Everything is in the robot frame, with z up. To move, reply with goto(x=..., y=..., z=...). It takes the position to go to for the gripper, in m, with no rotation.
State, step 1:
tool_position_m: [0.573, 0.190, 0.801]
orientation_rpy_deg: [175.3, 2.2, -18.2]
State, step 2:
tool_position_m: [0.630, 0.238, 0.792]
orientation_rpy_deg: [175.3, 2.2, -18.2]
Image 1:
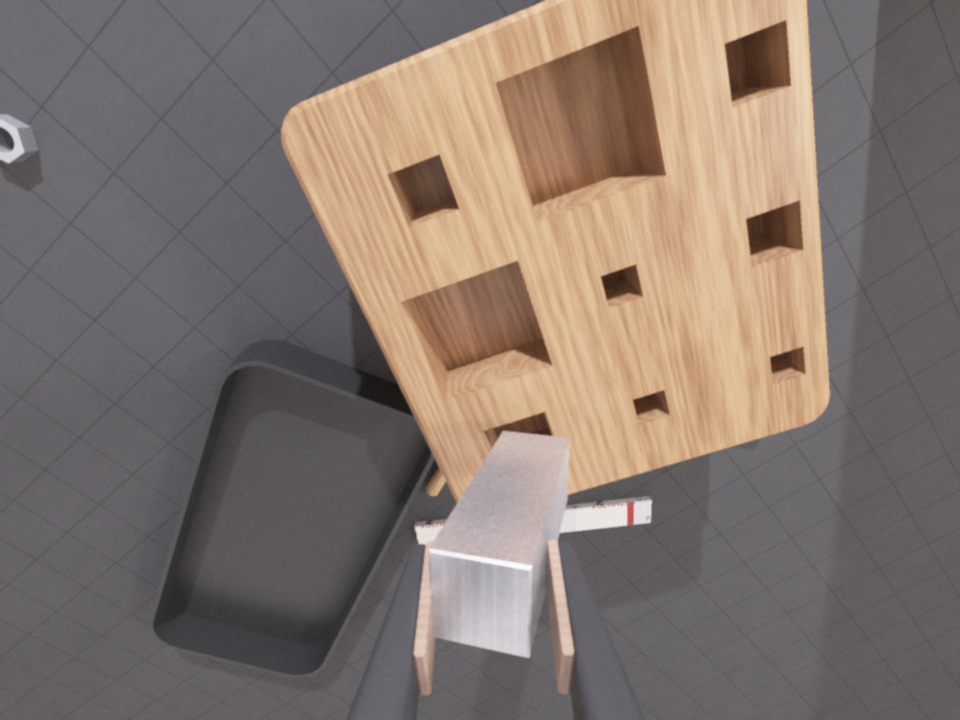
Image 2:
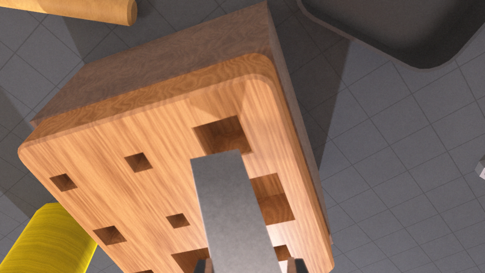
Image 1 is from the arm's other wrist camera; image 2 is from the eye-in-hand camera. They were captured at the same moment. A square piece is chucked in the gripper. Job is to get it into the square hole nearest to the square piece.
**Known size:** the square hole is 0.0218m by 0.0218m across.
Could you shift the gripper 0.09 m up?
goto(x=0.630, y=0.238, z=0.882)

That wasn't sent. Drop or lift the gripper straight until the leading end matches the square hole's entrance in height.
goto(x=0.630, y=0.238, z=0.777)
